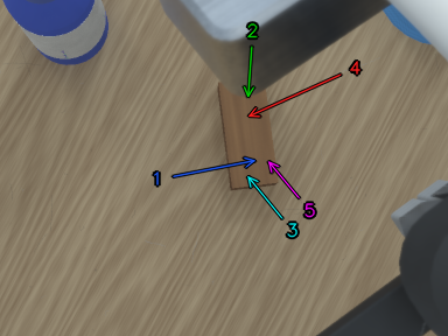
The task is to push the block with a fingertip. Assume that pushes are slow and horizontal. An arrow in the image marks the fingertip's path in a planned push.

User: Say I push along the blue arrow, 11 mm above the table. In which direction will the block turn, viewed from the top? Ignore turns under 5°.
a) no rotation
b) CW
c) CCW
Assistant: c
